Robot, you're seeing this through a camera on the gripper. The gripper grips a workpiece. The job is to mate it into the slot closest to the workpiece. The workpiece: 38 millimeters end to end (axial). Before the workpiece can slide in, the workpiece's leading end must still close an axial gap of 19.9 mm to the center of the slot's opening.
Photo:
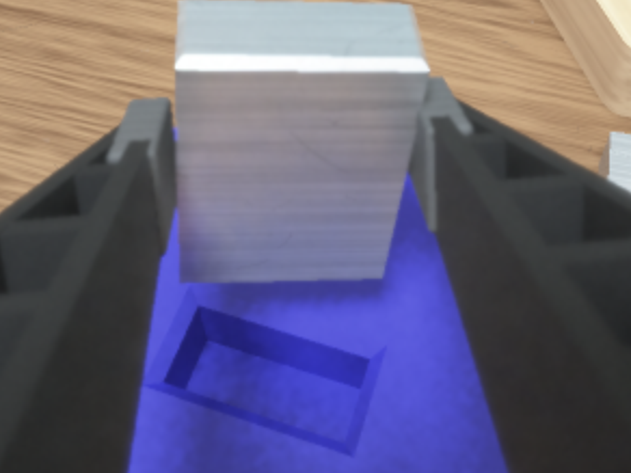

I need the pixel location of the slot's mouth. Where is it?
(266, 364)
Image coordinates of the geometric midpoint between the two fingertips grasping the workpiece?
(291, 134)
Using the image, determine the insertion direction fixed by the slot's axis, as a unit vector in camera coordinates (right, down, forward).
[0.00, 0.68, 0.73]
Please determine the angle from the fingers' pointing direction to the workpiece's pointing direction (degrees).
67
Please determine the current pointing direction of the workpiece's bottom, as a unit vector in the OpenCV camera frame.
[-0.11, 0.76, 0.64]
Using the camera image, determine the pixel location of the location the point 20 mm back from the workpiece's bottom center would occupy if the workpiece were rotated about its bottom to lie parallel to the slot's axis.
(270, 162)
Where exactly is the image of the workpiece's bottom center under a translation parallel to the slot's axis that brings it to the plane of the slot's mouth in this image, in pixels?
(286, 317)
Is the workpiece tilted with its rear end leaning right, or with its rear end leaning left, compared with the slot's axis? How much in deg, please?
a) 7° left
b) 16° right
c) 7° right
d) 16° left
c
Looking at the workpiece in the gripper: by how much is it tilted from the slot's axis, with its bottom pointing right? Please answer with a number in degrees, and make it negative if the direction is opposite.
-7
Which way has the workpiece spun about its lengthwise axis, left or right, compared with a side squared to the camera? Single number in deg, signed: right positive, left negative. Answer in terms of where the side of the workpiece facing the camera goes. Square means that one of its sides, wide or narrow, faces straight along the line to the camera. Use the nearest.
8
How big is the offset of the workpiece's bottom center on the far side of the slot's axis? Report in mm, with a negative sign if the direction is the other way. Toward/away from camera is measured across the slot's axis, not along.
6.8
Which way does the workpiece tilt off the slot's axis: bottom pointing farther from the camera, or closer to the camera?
Closer
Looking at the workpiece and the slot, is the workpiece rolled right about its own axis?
Yes
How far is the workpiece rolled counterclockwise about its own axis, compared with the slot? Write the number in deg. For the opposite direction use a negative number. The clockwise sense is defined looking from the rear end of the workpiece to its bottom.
23
